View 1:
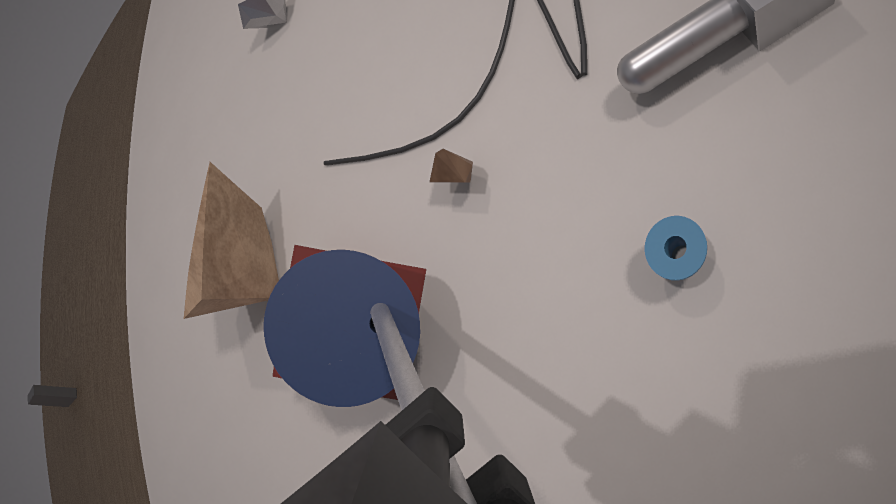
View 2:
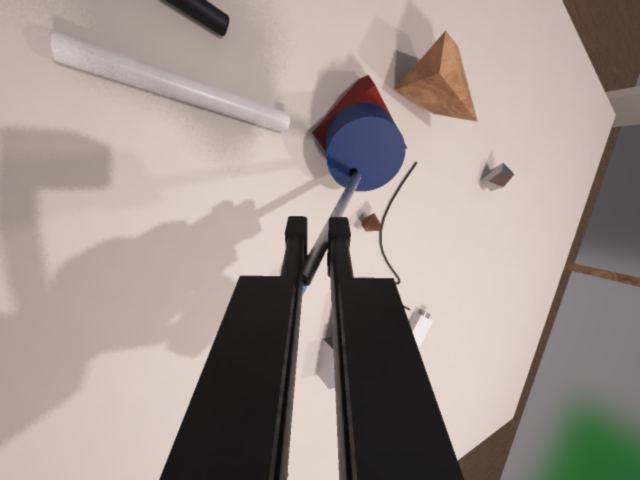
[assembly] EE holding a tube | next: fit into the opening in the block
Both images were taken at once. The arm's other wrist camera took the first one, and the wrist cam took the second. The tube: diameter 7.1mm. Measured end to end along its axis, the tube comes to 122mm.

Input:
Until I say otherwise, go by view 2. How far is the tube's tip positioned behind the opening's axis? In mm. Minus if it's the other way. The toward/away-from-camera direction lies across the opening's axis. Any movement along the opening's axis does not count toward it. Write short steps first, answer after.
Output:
Tip at (356, 176), opening at (353, 172)
Gap along the axis ≈ 1.3 mm
Pushed straight in, it lands at (356, 176)
Its miss has a component of 4.5 px away from the viewer
Scale that way ≈ 1.11 px/mm
Offset = 4.5 / 1.11 = 4.1 mm
=> 4.1

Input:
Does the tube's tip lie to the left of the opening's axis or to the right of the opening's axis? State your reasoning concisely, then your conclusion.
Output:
Tip at (356, 176), opening at (353, 172)
Gap along the axis ≈ 1.3 mm
Pushed straight in, it lands at (356, 176)
Its miss has a component of 2.5 px to the right
Scale that way ≈ 1.26 px/mm
Offset = 2.5 / 1.26 = 2.0 mm
=> right

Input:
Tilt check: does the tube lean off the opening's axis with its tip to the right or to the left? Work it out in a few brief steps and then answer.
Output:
Tip at (356, 176)
50 mm back along its center line: (341, 205)
If it were straight, that would be at (364, 214)
The difference has a component of 19.9 px to the left
At about 1.53 px/mm, that's 19.9 / 1.53 = 13.0 mm
Its rear end leans asin(13.0 / 50) = 15° that way, so its tip points to the right
=> right

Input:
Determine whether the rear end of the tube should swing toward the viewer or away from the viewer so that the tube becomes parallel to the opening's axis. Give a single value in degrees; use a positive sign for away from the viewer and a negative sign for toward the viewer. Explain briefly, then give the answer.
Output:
Tip at (356, 176)
50 mm back along its center line: (341, 205)
If it were straight, that would be at (364, 214)
The difference has a component of 10.9 px toward the viewer
At about 1.23 px/mm, that's 10.9 / 1.23 = 8.9 mm
Its rear end leans asin(8.9 / 50) = 10° that way, so its tip points away from the viewer
=> 10
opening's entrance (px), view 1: (379, 323)
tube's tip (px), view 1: (380, 311)
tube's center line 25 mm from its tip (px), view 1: (389, 336)
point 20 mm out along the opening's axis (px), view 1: (378, 327)
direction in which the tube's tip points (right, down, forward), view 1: [-0.24, -0.21, 0.95]
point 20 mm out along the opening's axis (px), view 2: (355, 185)
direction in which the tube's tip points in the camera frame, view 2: [0.30, -0.56, 0.77]
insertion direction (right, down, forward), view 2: [0.01, -0.68, 0.74]
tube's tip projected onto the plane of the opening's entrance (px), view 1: (380, 311)

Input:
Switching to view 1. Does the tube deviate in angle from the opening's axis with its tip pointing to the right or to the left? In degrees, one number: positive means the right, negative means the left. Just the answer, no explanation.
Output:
-8

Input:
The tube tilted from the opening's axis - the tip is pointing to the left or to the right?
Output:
left
